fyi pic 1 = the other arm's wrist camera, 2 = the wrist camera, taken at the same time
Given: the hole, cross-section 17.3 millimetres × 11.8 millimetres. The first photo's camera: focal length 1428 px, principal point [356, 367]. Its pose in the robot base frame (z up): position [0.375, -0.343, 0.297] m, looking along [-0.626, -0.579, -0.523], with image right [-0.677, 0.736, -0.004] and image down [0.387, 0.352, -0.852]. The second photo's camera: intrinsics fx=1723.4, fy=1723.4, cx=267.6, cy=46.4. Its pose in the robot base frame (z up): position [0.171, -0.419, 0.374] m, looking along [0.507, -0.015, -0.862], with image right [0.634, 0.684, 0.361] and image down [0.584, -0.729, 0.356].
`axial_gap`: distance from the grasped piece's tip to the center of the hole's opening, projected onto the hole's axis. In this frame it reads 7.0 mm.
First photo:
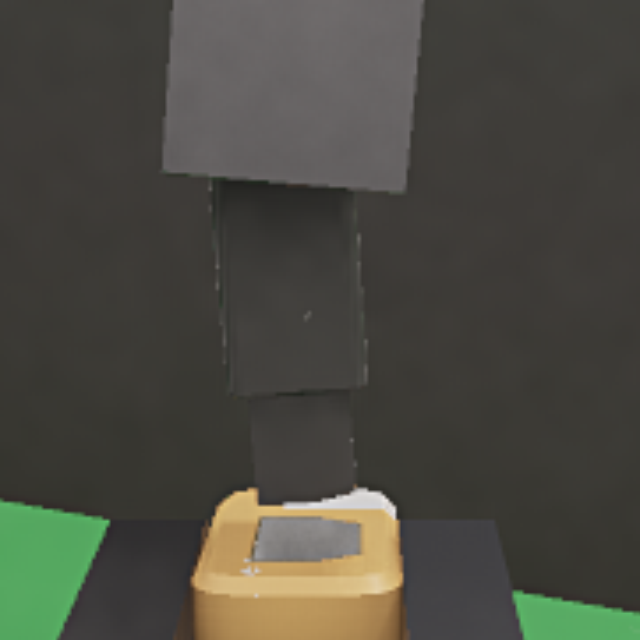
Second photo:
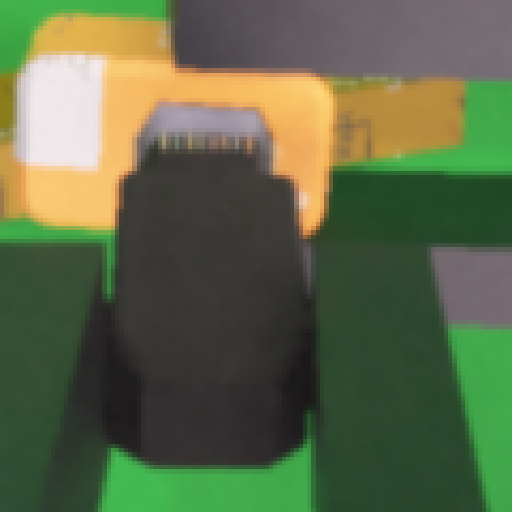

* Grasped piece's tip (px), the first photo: [307, 481]
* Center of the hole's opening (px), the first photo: [308, 538]
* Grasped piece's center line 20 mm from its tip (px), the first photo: [294, 313]
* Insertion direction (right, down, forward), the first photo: [0.00, 0.98, 0.17]
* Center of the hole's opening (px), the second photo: [205, 151]
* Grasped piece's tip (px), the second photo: [205, 174]
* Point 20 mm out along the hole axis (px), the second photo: [198, 222]
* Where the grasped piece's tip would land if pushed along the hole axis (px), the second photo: [207, 150]
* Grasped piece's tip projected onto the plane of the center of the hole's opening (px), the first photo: [308, 539]
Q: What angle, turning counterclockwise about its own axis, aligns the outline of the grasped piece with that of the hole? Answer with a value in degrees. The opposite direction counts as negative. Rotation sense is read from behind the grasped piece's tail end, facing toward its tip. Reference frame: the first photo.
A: -1.3
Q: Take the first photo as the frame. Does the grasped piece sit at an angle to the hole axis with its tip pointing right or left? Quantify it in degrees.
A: 4.0 degrees right
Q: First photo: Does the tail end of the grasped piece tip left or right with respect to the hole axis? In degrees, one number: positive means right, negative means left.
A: -4.0
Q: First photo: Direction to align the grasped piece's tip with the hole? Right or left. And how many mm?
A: 0 mm
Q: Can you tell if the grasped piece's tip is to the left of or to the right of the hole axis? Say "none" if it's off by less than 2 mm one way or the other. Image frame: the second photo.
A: none
